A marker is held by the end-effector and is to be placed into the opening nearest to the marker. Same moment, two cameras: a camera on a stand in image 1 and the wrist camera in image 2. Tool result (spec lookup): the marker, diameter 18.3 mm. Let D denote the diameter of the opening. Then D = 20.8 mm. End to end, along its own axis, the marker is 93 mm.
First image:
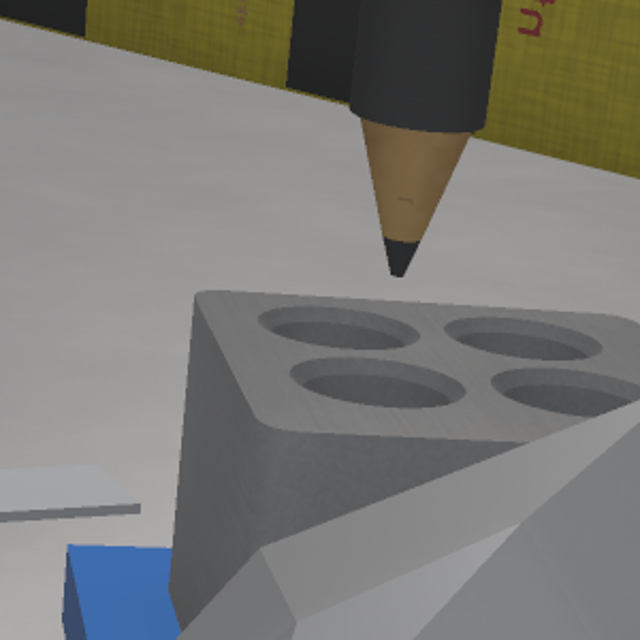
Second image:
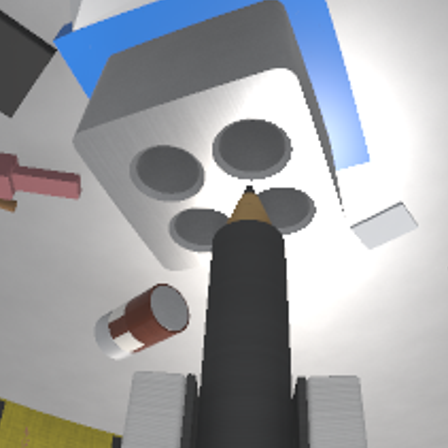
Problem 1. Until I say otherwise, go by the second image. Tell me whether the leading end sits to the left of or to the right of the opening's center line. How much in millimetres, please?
Left, 0.9 mm

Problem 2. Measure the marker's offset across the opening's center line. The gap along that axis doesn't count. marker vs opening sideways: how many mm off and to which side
0.9 mm, left

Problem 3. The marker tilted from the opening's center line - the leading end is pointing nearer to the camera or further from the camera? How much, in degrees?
Further, 3 deg
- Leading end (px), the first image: [397, 275]
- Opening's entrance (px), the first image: [377, 381]
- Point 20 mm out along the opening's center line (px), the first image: [394, 240]
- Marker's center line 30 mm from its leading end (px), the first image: [424, 56]
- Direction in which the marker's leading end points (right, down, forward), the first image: [-0.12, 0.92, 0.36]
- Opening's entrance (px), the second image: [252, 151]
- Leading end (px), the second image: [249, 187]
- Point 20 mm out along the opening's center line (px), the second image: [252, 198]
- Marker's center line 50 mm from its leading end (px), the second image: [246, 342]
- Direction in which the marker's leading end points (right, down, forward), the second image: [0.03, -0.60, 0.80]
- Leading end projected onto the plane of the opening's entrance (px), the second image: [249, 152]
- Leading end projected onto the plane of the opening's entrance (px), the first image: [384, 382]
